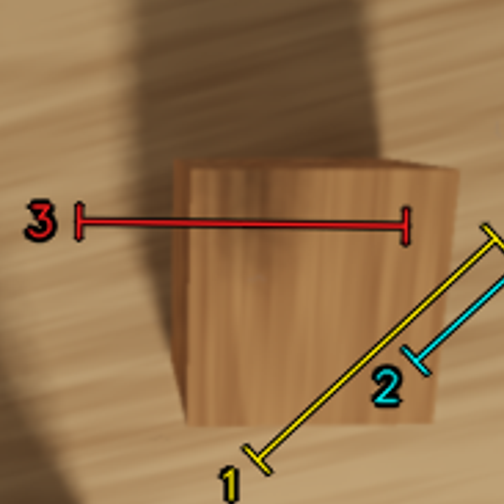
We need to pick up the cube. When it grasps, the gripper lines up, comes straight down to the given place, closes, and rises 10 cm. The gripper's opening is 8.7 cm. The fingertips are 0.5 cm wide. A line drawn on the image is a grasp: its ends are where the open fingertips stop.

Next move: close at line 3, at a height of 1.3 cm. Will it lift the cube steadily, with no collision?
Yes
